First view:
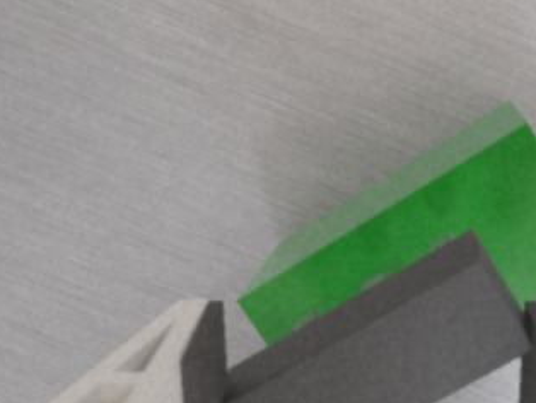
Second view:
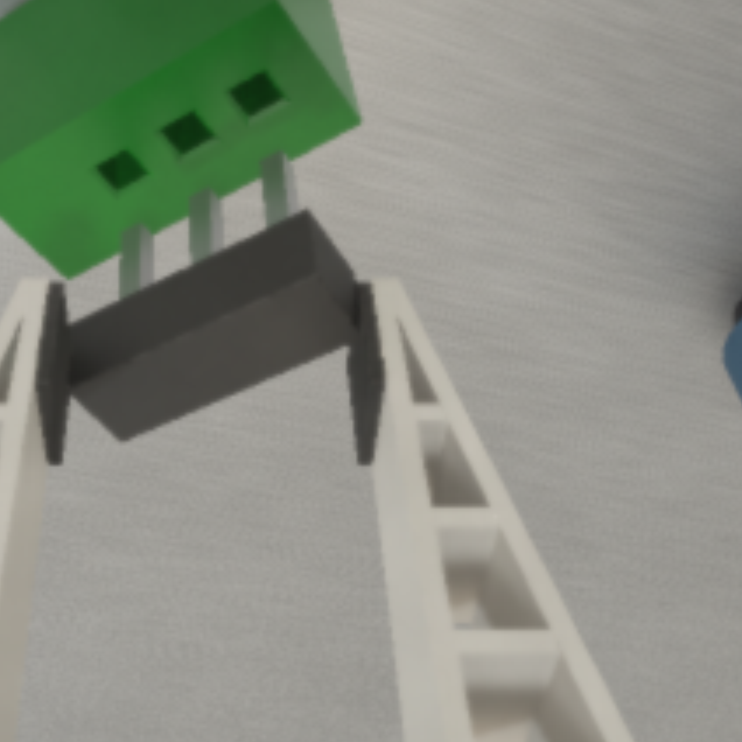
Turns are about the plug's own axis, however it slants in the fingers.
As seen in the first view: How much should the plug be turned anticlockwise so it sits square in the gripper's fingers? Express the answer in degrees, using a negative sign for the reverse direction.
-32
